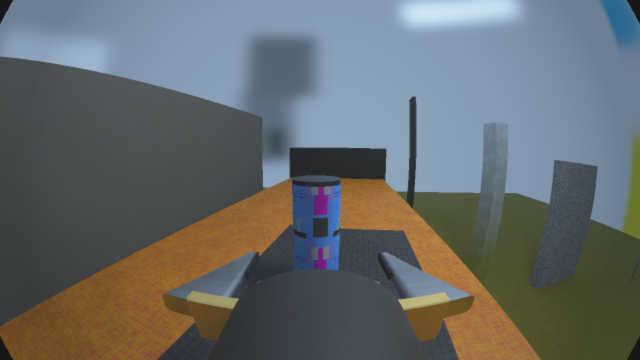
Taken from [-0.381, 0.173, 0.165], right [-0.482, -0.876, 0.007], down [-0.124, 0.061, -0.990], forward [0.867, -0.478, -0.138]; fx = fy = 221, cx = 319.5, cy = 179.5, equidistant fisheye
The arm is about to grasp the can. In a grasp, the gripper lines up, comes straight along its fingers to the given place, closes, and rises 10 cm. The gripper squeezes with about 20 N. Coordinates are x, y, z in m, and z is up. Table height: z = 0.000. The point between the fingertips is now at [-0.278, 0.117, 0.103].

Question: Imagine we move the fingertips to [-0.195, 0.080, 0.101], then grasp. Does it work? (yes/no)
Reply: no

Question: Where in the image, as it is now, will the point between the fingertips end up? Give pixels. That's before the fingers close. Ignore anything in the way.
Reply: [311, 216]

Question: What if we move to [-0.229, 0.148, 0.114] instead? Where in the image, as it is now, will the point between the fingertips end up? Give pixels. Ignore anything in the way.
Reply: [247, 223]

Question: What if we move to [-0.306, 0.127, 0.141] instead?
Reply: [328, 210]
